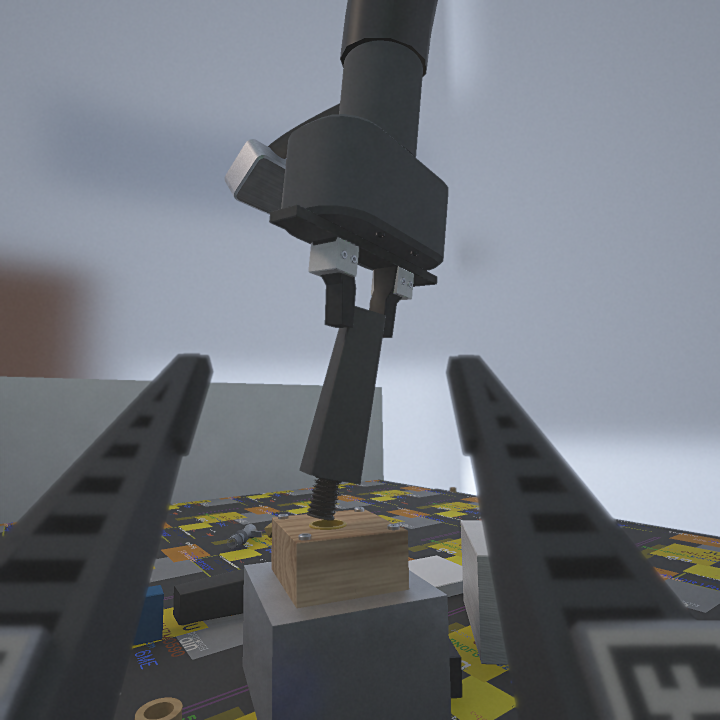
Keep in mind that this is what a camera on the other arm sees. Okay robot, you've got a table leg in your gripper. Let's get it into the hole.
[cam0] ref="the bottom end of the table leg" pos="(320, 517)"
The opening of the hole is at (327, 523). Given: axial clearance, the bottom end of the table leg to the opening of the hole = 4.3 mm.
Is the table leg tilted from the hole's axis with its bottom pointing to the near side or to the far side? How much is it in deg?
5° to the near side
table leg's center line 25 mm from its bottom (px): (330, 470)
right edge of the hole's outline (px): (343, 522)
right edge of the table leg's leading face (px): (333, 519)
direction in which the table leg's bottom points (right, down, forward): [-0.20, 0.96, -0.20]
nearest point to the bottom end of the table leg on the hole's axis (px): (327, 515)
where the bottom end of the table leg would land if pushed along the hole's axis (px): (320, 525)
